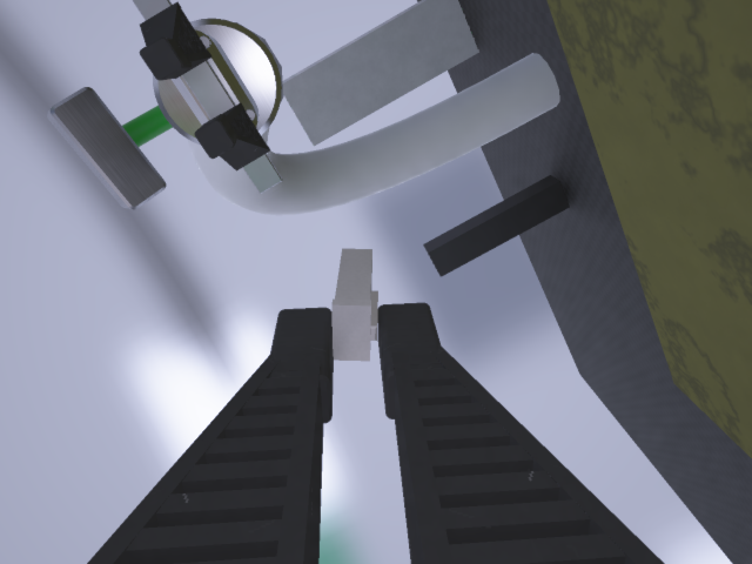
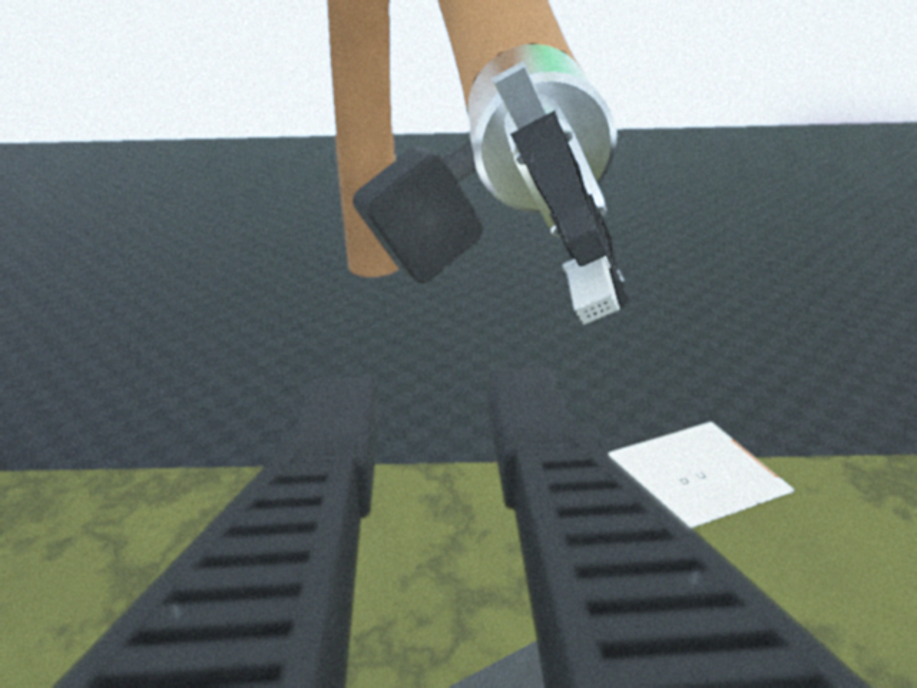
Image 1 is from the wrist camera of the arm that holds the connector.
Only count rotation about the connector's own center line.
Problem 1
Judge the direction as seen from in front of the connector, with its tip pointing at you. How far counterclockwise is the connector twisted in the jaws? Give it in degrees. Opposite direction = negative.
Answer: +2

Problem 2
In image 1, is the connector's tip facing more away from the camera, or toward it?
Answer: Away
